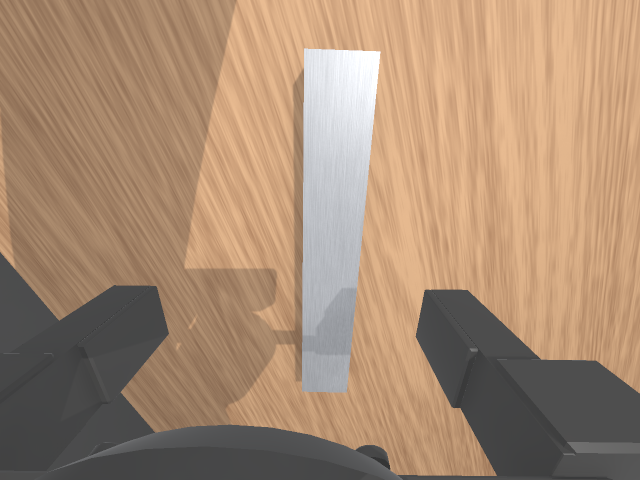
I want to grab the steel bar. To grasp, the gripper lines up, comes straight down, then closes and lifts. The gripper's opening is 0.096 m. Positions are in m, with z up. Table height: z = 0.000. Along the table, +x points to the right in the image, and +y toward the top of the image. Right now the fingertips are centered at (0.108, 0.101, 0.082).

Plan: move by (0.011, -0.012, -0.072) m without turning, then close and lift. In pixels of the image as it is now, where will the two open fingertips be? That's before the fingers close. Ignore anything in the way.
(250, 258) and (392, 259)

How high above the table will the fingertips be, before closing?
0.010 m

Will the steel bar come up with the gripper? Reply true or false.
true
